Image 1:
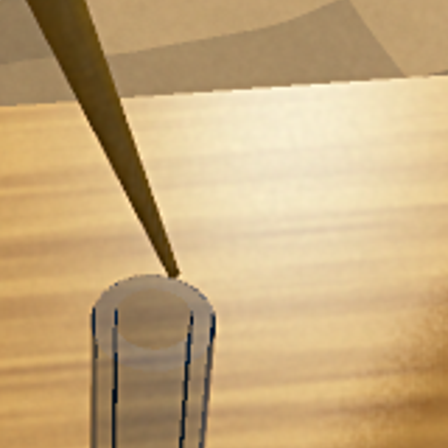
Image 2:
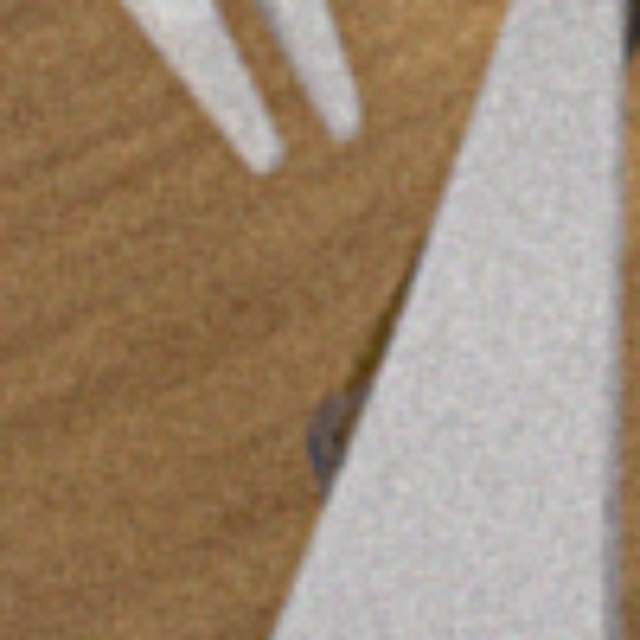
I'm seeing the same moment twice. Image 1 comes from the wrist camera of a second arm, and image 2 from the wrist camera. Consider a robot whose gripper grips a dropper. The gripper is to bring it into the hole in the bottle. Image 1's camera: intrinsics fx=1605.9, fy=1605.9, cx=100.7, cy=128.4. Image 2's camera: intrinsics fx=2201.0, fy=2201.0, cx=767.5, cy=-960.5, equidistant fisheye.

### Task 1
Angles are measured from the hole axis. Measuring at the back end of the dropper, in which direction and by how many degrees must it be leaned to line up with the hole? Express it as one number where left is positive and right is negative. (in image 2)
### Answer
+24°

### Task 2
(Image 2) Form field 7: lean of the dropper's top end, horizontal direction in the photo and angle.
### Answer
Right, 24°
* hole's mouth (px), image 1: (153, 318)
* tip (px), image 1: (174, 274)
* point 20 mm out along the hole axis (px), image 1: (161, 161)
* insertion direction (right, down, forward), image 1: [-0.01, 0.73, 0.69]
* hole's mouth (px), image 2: (379, 434)
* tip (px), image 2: (346, 392)
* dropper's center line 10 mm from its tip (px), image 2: (389, 332)
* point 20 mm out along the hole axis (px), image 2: (348, 296)
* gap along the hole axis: 6.7 mm
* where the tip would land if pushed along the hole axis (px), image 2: (356, 436)
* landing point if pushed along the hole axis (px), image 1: (171, 324)

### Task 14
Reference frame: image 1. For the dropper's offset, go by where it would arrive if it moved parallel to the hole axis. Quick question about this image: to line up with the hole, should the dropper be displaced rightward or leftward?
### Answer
It should be displaced leftward.

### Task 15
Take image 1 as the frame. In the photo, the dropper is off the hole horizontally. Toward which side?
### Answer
The right side

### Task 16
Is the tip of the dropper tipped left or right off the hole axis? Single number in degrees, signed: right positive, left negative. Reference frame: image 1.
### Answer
22

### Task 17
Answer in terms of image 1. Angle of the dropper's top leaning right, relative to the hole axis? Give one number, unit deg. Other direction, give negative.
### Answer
-22
